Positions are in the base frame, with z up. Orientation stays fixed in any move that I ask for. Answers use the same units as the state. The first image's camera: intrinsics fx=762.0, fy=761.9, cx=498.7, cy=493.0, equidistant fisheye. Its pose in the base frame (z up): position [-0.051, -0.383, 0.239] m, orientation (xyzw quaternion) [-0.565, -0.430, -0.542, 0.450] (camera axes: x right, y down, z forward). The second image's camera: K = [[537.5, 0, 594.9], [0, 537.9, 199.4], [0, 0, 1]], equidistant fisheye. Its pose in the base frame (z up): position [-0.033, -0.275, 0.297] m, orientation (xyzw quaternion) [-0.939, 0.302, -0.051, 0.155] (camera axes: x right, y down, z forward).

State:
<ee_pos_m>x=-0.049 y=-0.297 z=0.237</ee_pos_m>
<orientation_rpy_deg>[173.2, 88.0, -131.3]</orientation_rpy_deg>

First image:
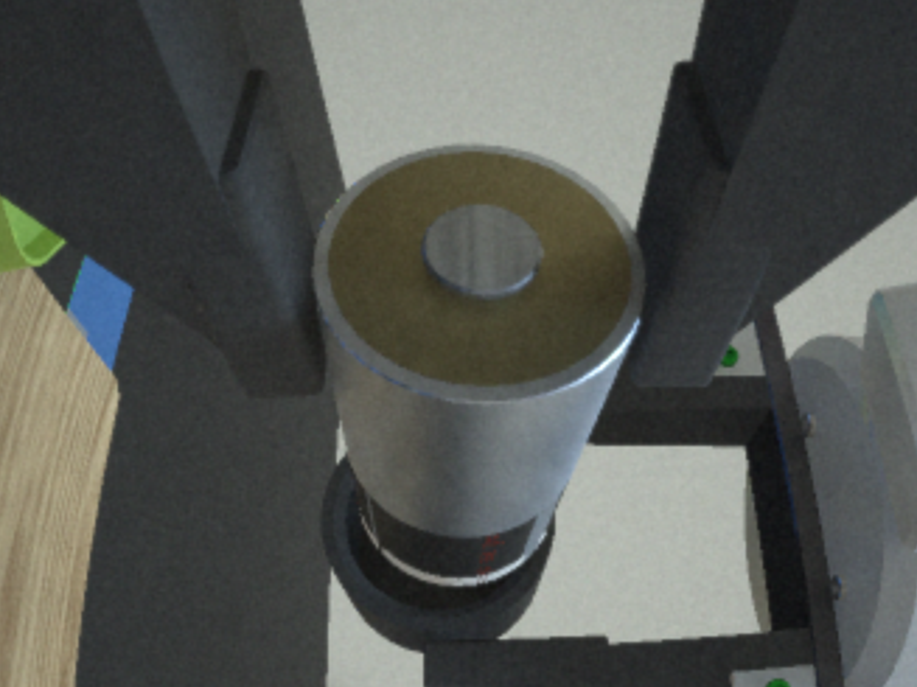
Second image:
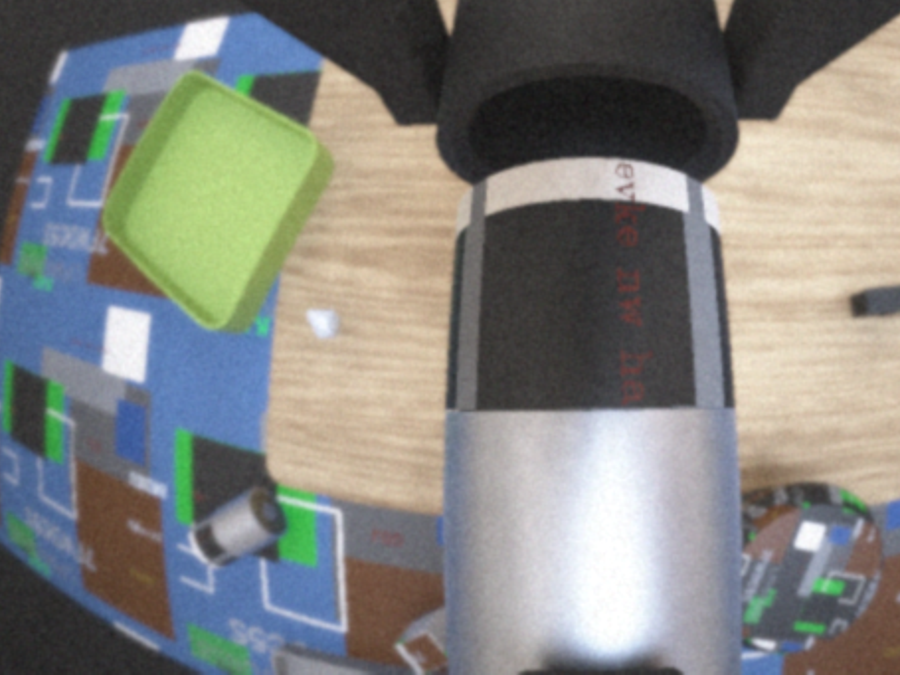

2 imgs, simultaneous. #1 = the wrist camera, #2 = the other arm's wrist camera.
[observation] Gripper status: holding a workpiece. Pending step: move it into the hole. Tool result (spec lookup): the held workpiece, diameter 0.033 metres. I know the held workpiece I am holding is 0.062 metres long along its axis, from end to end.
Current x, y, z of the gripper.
x=-0.049 y=-0.297 z=0.237
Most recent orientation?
[173.2, 88.0, -131.3]
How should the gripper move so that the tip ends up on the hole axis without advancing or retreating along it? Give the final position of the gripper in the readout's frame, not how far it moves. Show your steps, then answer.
Now at x=-0.049 y=-0.297 z=0.237
Move by x=0.000 y=0.000 z=-0.004
x: -0.049 + 0.000 = -0.049
y: -0.297 + 0.000 = -0.297
z: 0.237 - 0.004 = 0.233
=> x=-0.049 y=-0.297 z=0.233
